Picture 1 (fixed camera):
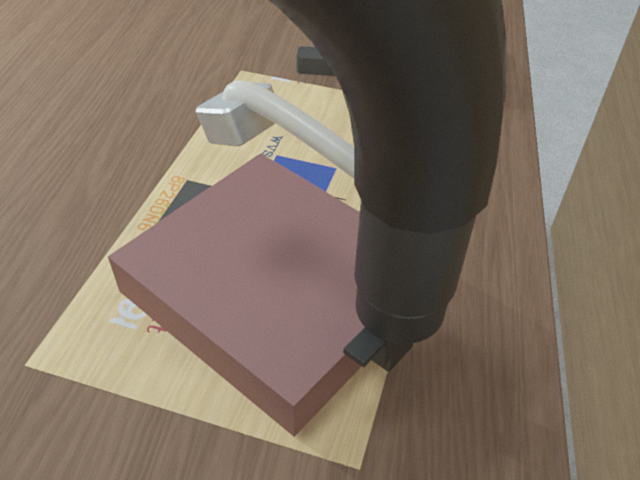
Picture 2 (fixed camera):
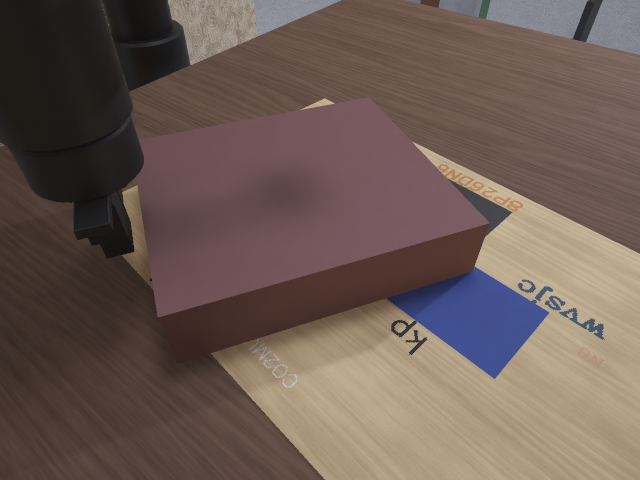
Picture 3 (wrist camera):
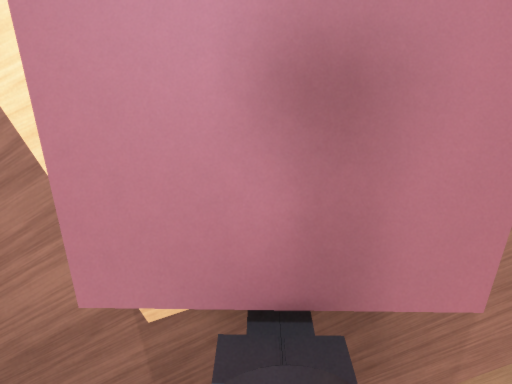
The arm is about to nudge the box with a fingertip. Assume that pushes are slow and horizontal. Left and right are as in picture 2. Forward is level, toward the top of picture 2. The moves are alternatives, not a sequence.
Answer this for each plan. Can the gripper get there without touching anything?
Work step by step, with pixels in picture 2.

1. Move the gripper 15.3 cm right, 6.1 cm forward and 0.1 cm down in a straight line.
Path of the gripper's tip: (119, 240) to (368, 180)
Height above the table: 2.3 cm to 2.3 cm
After 1.0 cm, a finger hits the box at (147, 218).
Answer: No

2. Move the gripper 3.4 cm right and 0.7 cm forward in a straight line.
Path of the gripper's tip: (119, 240) to (180, 232)
Height above the table: 2.3 cm to 2.3 cm
After 1.0 cm, a finger hits the box at (143, 214).
Answer: No

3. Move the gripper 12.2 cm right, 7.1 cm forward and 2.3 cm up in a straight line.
Path of the gripper's tip: (119, 240) to (323, 141)
Height above the table: 2.3 cm to 4.7 cm
After 1.0 cm, a finger hits the box at (139, 196).
Answer: No
